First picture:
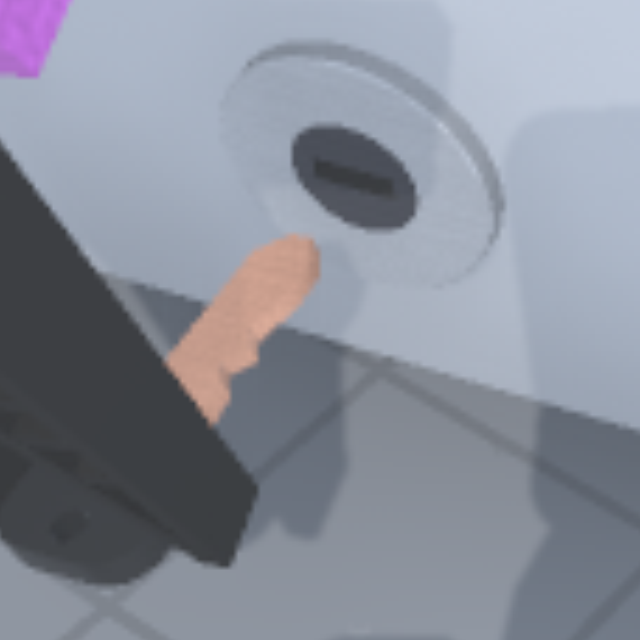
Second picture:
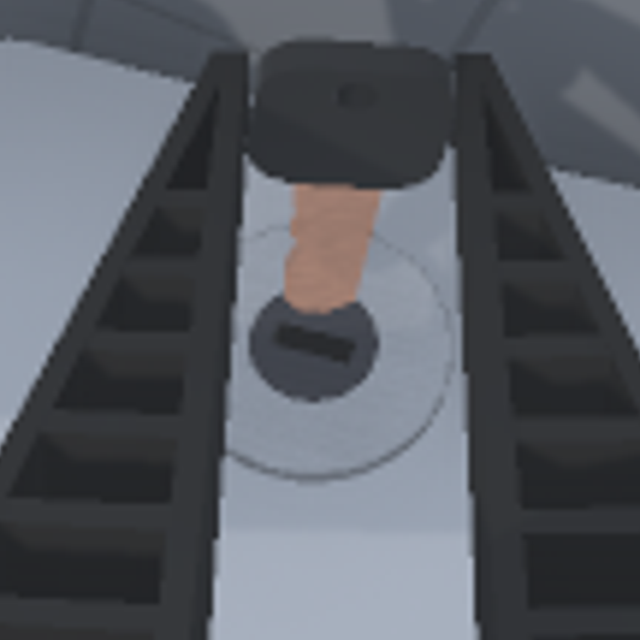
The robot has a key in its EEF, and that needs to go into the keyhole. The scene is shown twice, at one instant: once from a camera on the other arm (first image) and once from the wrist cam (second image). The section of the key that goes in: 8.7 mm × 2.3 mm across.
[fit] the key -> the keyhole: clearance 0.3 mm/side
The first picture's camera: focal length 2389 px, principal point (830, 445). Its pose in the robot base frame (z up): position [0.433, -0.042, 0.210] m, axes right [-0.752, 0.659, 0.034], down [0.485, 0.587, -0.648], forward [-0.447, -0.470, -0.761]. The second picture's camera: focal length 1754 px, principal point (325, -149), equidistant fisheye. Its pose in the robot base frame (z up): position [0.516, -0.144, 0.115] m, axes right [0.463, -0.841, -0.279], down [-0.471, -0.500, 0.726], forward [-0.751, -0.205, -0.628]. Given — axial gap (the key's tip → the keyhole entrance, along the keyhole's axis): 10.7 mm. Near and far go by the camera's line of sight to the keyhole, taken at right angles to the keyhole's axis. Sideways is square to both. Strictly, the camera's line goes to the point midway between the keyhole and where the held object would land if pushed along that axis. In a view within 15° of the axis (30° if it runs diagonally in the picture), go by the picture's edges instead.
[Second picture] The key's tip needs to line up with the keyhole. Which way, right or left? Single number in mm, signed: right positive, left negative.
0.1

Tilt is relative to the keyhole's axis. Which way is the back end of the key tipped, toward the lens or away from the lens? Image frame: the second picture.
Away from the lens

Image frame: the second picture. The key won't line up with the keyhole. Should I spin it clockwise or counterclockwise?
Spin it 15° clockwise.

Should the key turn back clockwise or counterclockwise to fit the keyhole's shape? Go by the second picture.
clockwise

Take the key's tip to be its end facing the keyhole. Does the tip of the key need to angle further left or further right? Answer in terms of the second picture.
Further right

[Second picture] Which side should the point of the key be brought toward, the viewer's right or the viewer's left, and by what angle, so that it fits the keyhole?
The viewer's right, 7°

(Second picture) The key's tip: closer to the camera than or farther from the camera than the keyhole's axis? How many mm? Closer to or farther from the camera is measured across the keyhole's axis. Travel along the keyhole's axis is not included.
0.2 mm closer

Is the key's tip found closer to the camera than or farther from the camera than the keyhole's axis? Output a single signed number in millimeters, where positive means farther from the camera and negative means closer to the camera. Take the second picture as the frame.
-0.2

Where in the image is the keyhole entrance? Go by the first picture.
(354, 178)

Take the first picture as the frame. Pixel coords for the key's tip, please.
(306, 243)

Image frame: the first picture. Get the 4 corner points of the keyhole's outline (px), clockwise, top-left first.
(312, 157), (392, 179), (395, 200), (316, 177)

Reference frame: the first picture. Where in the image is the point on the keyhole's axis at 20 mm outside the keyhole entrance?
(262, 305)

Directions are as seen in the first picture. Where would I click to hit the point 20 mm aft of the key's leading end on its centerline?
(196, 383)

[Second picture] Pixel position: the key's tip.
(311, 302)

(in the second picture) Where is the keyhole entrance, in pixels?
(313, 342)

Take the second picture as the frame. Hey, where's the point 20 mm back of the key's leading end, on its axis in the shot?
(332, 202)

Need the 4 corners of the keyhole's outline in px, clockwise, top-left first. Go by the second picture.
(277, 321), (356, 341), (349, 364), (270, 343)

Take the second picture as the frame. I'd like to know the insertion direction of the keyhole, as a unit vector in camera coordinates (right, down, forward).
[0.01, 0.66, 0.76]

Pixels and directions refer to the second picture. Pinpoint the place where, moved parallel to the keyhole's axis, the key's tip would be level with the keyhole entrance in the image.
(312, 344)

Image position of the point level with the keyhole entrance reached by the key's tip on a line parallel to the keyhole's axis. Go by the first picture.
(354, 177)

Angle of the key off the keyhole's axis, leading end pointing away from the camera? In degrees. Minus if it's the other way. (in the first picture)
-7

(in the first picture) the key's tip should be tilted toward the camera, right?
no
